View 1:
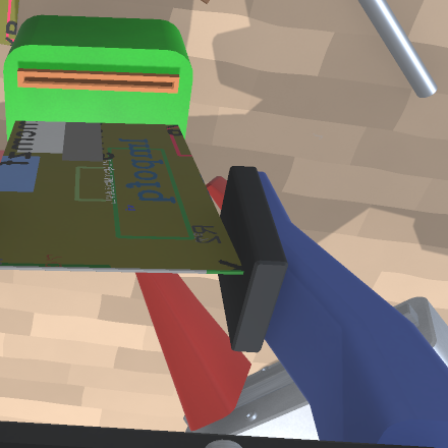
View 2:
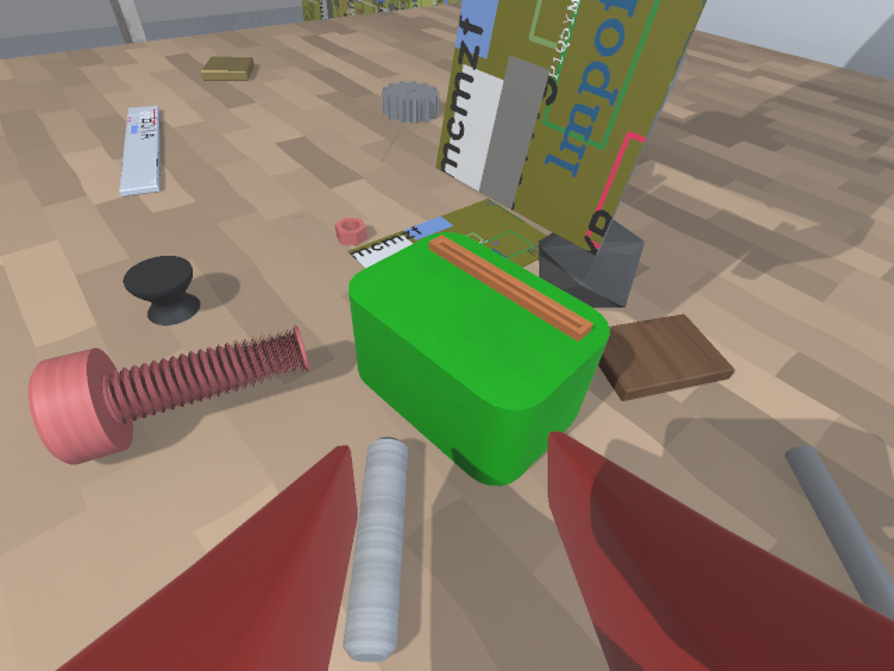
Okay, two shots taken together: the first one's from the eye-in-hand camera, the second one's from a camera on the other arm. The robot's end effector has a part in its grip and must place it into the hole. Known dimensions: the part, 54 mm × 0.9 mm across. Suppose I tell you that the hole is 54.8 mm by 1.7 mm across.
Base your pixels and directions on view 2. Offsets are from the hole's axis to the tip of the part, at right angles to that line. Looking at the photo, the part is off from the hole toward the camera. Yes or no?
Yes
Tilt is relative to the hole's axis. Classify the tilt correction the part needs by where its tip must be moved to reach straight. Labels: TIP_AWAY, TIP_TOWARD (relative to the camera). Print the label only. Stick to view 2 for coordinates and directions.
TIP_AWAY
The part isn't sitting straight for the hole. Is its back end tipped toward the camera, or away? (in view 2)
Away
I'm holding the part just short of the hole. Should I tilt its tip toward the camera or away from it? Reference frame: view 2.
Away from the camera.
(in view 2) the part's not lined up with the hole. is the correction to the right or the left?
to the right
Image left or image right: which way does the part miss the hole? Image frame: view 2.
Image left
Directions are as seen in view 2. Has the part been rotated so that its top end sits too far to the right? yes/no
yes
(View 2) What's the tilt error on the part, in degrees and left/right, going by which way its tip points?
6° left
